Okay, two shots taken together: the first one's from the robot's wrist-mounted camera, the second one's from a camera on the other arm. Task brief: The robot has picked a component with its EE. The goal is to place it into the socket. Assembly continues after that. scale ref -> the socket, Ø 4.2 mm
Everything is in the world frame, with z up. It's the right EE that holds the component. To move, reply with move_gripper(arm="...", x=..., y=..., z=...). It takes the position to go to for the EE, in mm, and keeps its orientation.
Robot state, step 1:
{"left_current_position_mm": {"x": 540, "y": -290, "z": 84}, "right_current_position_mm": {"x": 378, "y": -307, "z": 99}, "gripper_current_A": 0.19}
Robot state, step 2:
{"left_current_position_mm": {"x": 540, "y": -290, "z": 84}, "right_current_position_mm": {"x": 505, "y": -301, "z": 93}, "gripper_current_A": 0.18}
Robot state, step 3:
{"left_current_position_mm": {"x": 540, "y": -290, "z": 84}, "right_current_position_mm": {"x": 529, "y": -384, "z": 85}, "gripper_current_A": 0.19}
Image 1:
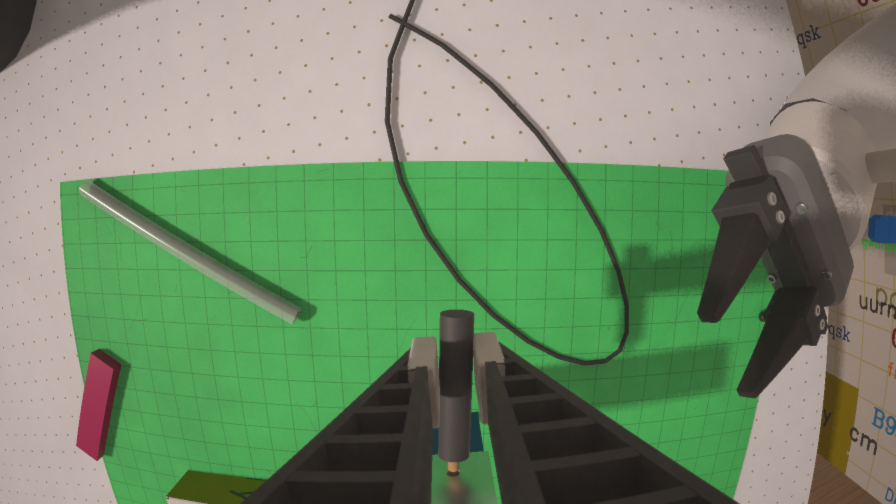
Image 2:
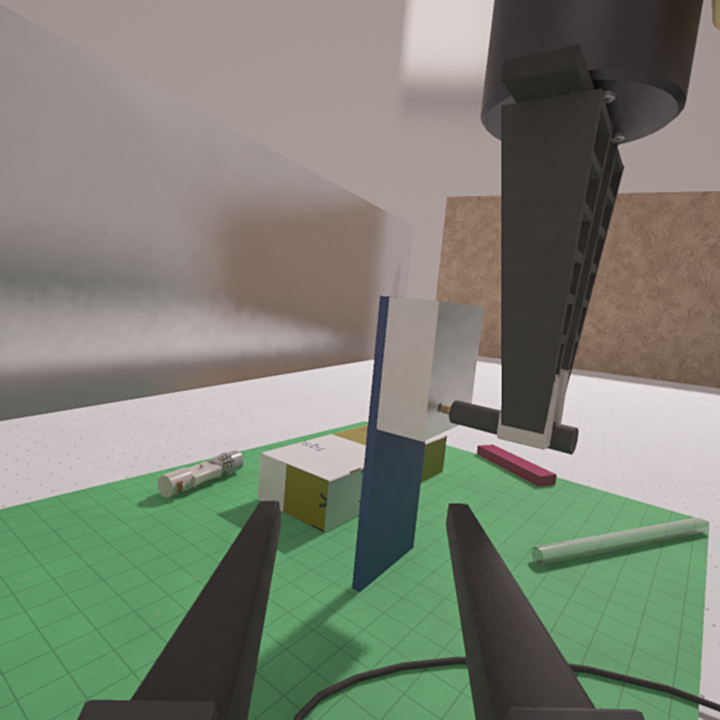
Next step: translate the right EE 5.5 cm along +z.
move_gripper(arm="right", x=529, y=-384, z=140)

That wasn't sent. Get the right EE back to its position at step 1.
move_gripper(arm="right", x=378, y=-307, z=99)
